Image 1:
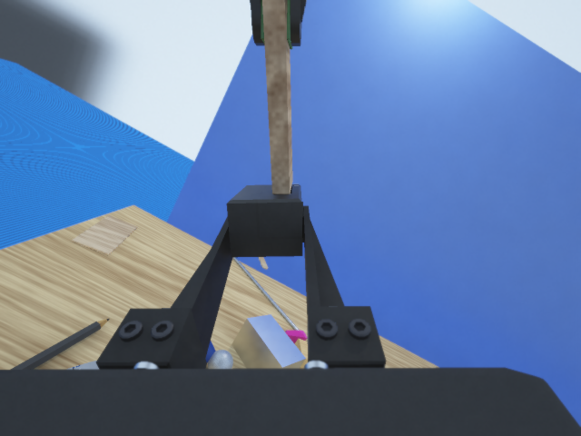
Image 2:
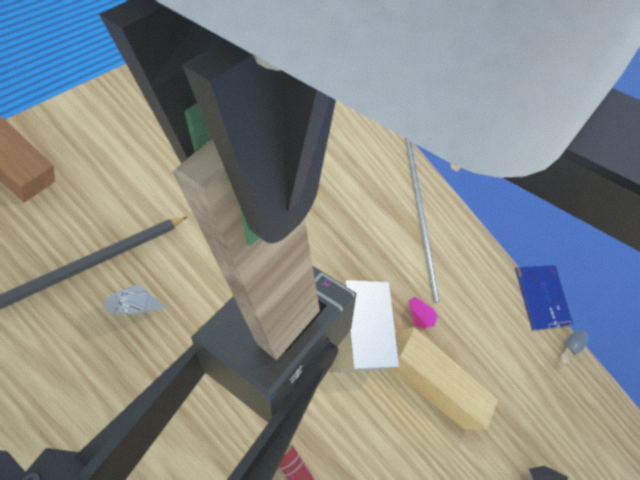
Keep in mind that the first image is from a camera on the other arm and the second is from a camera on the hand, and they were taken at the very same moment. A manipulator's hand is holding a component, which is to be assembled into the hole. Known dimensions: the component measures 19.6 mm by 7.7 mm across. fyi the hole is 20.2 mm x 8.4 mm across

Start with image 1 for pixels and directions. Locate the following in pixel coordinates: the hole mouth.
(283, 190)
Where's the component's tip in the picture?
(283, 188)
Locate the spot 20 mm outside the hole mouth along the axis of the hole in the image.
(281, 147)
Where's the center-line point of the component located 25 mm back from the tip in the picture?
(281, 133)
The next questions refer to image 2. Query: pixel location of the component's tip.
(288, 327)
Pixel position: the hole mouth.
(297, 320)
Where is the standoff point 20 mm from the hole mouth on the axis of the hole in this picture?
(296, 283)
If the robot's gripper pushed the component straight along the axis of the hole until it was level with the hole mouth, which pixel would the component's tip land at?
(289, 330)
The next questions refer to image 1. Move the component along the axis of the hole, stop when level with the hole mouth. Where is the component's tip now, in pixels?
(283, 191)
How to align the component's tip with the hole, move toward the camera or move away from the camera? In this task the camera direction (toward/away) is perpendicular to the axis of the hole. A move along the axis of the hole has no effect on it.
Away
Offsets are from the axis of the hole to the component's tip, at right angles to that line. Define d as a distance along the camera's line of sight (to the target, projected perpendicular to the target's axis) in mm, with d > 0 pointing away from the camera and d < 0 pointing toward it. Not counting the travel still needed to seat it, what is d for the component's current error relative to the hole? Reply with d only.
-4.1
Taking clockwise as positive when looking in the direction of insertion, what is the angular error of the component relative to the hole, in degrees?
3°
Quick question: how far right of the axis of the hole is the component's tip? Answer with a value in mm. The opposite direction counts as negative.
-0.1
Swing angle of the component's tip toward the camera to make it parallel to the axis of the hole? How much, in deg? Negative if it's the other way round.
+9
